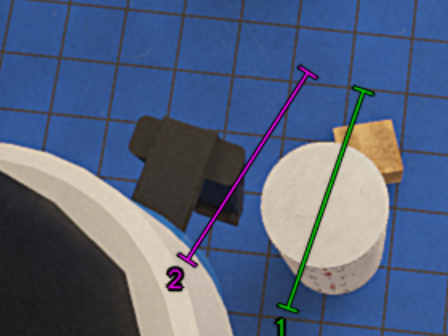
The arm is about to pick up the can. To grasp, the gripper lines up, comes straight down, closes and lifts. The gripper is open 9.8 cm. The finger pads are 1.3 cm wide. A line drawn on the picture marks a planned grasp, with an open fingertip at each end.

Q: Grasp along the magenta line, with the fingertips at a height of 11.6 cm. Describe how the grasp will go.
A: The fingers miss it, and close on air.
